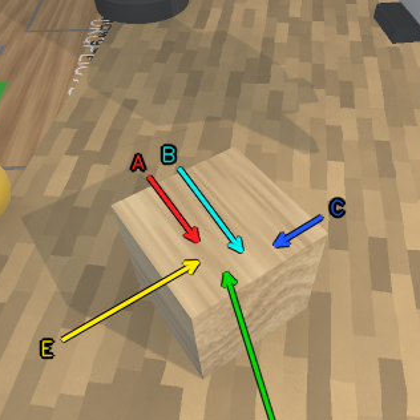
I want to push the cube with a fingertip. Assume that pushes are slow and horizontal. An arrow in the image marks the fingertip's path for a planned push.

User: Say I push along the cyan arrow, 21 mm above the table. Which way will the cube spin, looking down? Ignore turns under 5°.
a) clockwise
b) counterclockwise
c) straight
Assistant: a
